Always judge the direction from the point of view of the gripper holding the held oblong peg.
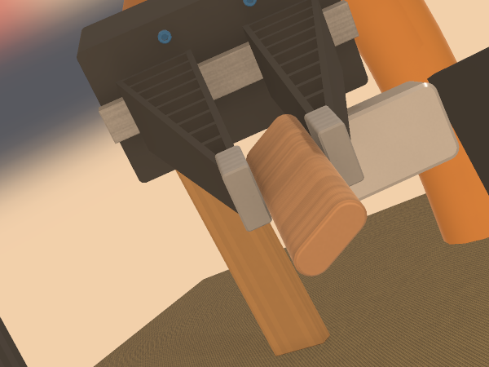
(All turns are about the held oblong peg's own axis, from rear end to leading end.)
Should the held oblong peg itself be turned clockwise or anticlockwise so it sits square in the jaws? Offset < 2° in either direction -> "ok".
anticlockwise
